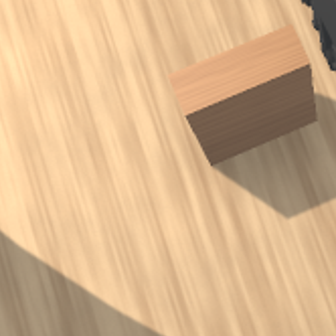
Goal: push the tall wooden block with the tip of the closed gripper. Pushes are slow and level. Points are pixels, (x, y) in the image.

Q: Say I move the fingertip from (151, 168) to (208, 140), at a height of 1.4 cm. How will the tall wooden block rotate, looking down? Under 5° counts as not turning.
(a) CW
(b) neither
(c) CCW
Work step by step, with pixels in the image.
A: In the image, it goes mostly right.
The center of mass is at (248, 99). Projected to the push's height, it's at (254, 117).
The push's line passes through the center of mass.
Pushing right, through the center of mass, slides it with almost no turn.
Answer: b
